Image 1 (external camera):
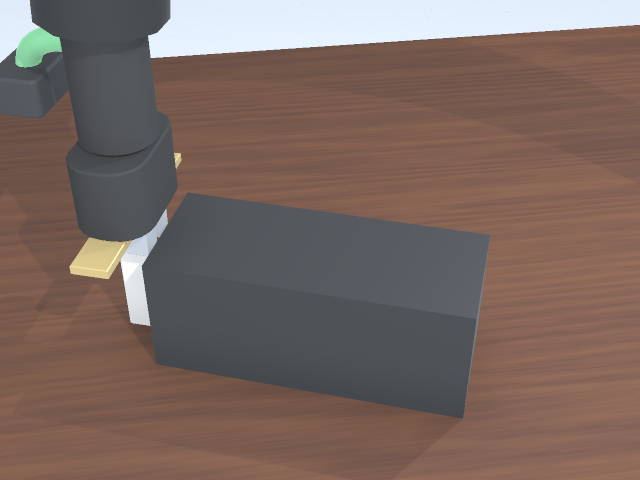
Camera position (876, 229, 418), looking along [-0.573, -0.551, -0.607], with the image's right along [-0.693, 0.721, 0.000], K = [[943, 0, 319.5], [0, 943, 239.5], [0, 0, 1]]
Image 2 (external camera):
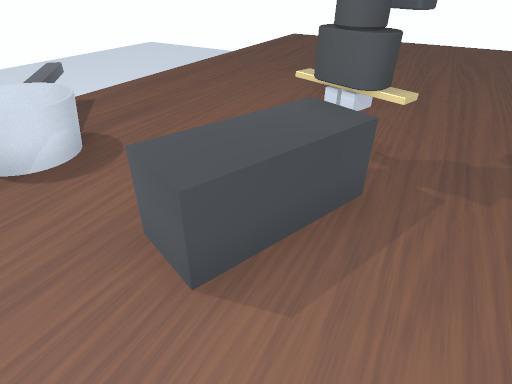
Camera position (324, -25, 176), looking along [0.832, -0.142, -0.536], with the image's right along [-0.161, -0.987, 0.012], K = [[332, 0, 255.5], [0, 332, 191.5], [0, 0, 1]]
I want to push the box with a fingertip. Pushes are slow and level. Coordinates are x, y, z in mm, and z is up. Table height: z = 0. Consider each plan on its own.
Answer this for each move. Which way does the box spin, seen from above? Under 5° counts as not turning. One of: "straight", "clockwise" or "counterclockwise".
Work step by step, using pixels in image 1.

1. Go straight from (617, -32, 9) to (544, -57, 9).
Center of mass: (319, 300)
Path: (303, 417) to (356, 333)
Looking along the push, its line passes 20 mm right of the center of mass.
Pushing on the right turns it counterclockwise.
Answer: counterclockwise

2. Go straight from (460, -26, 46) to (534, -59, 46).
Center of mass: (319, 300)
Path: (481, 249) to (366, 280)
Looking along the push, its line passes 1 mm left of the center of mass.
The fingertip meets that side 54° from head-on, so it slides along it, and the force ends up left of the center of mass.
That turns it clockwise.
Answer: clockwise

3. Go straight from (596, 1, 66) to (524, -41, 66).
Center of mass: (319, 300)
Path: (374, 355) to (400, 259)
Looking along the push, its line passes 46 mm right of the center of mass.
Pushing on the right turns it counterclockwise.
Answer: counterclockwise

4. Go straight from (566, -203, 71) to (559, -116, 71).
Center of mass: (319, 300)
Path: (173, 177) to (272, 226)
Looking along the push, its line passes 7 mm left of the center of mass.
The fingertip meets that side 64° from head-on, so it slides along it, and the force ends up right of the center of mass.
That turns it counterclockwise.
Answer: counterclockwise

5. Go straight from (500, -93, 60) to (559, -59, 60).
Center of mass: (319, 300)
Path: (362, 215) to (339, 281)
Looking along the push, its line passes 13 mm left of the center of mass.
Pushing on the left turns it clockwise.
Answer: clockwise
